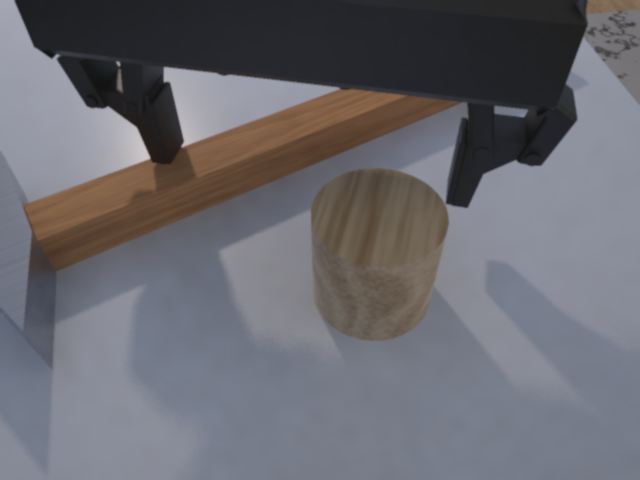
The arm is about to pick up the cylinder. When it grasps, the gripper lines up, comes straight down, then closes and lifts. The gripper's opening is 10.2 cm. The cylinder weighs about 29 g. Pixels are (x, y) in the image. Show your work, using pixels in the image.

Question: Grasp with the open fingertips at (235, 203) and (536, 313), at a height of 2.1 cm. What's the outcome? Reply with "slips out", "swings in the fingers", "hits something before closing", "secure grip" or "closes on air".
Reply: Way in: clear.
The fingers overlap it by 1.6 cm from their tips.
Width at the pads: 4.0 cm
Once gripped, the pads press on it head-on.
Weight: about 29 g
Center of mass: (374, 254), 0.2 cm horizontally from the middle of where it's gripped
The pads can hold that.
Answer: secure grip
